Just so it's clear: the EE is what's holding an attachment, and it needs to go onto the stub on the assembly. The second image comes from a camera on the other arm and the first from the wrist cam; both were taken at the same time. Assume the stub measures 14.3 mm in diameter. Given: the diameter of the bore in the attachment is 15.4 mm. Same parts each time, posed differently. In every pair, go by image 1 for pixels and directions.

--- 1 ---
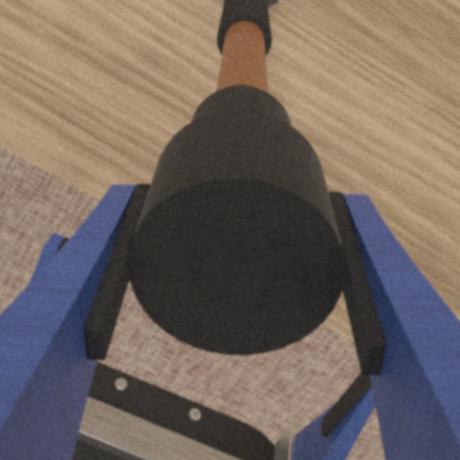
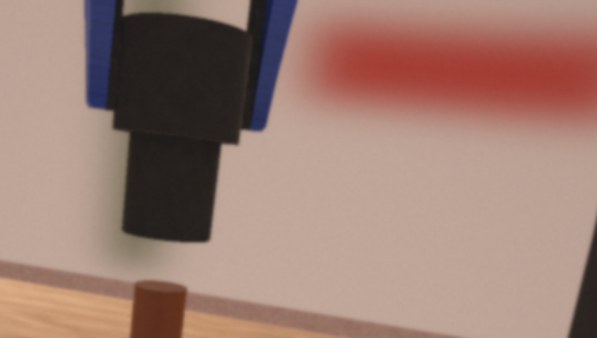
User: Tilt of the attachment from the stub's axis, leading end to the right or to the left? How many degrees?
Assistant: 0 degrees
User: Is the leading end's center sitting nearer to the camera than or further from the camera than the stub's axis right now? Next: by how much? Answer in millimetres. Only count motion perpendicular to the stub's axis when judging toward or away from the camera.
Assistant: 0.0 mm
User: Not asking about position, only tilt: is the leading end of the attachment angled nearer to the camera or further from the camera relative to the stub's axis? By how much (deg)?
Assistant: 0 degrees
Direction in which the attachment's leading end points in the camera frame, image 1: [0.05, -0.38, 0.92]
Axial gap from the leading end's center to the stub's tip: 13.5 mm

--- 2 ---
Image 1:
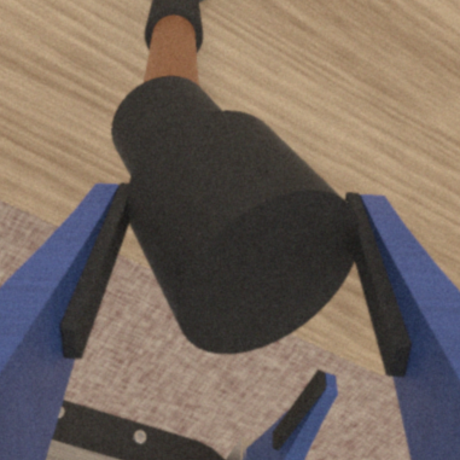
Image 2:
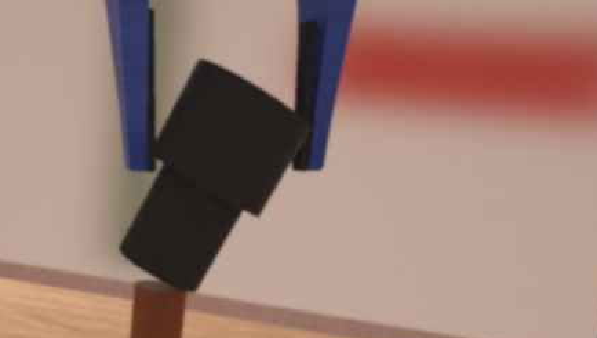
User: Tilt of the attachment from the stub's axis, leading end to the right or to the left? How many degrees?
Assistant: Left, 22 degrees
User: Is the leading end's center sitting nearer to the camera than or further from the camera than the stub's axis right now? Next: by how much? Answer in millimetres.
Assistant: Further, 1.3 mm
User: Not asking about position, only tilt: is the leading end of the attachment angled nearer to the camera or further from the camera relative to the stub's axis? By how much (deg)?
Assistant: Nearer, 6 degrees
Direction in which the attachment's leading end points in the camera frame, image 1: [-0.43, -0.46, 0.78]
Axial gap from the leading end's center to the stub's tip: 4.6 mm

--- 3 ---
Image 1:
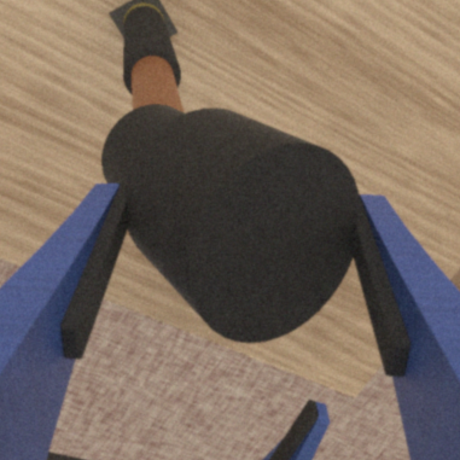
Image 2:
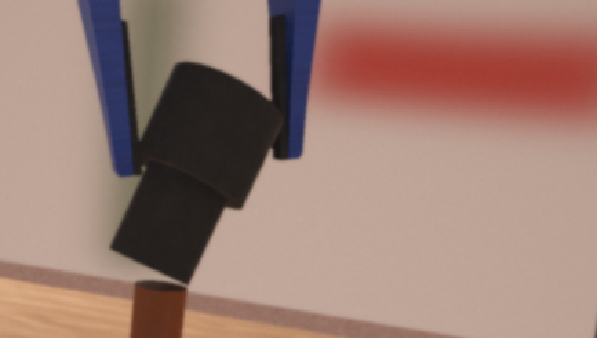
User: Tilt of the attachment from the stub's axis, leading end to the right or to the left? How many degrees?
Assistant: Left, 22 degrees
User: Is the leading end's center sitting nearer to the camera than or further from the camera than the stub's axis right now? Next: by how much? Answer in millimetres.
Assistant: Nearer, 2.3 mm
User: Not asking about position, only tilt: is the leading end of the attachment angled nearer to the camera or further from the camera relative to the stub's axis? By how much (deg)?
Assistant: Further, 3 degrees
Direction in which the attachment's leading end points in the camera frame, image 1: [-0.50, -0.21, 0.84]
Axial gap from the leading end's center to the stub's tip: 4.4 mm

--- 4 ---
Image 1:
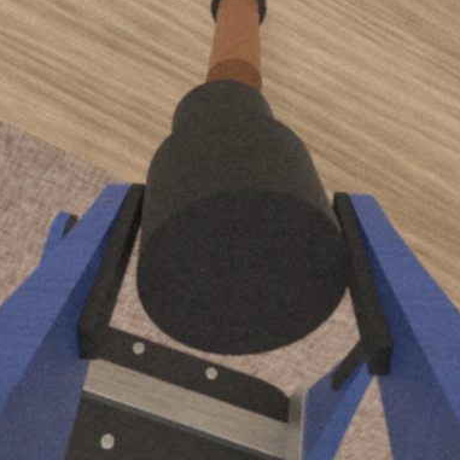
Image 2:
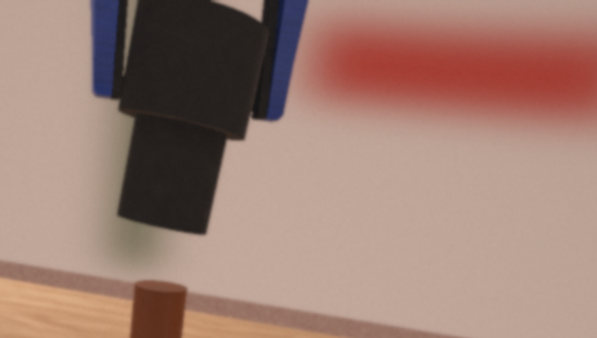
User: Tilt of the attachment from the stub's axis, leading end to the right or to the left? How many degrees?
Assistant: Left, 6 degrees
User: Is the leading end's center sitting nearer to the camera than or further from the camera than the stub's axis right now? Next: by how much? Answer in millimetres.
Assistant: Further, 3.2 mm
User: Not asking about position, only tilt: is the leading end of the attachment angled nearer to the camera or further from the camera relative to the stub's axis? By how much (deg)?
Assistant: Further, 1 degree
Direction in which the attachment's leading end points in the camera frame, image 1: [-0.06, -0.44, 0.90]
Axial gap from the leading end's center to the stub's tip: 16.5 mm

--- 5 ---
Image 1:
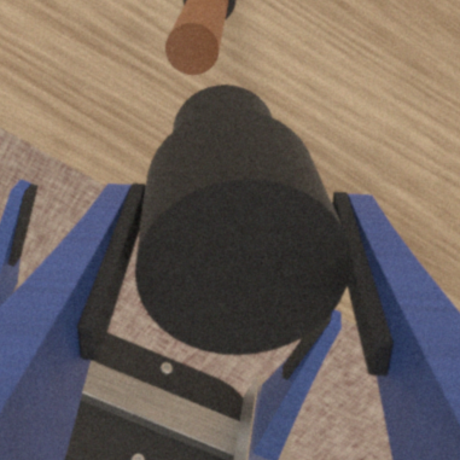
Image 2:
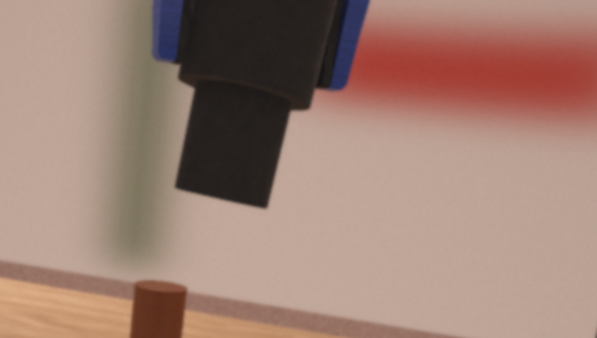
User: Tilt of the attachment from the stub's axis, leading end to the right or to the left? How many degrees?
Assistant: Left, 6 degrees
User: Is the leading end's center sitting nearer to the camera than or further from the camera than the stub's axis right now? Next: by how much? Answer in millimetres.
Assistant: Further, 10.0 mm
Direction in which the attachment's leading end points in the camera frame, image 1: [-0.05, -0.39, 0.92]
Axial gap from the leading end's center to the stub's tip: 25.0 mm

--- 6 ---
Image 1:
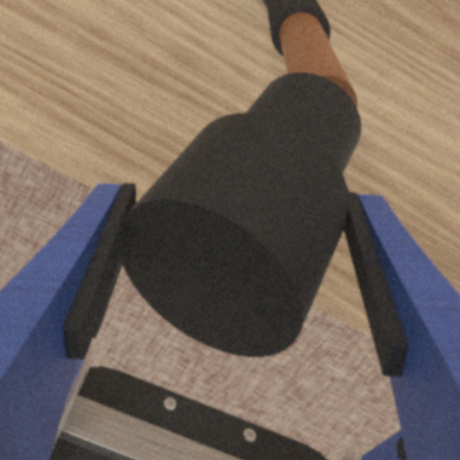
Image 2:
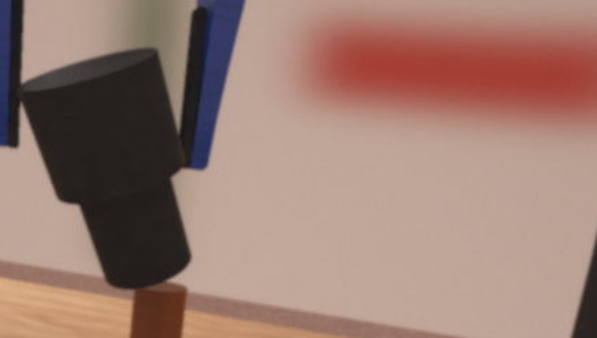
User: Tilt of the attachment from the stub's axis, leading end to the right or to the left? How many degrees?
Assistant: Right, 26 degrees
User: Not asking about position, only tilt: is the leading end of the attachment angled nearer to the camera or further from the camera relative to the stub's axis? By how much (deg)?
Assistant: Nearer, 3 degrees
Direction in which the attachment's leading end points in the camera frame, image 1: [0.45, -0.50, 0.74]
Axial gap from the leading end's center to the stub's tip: 5.2 mm
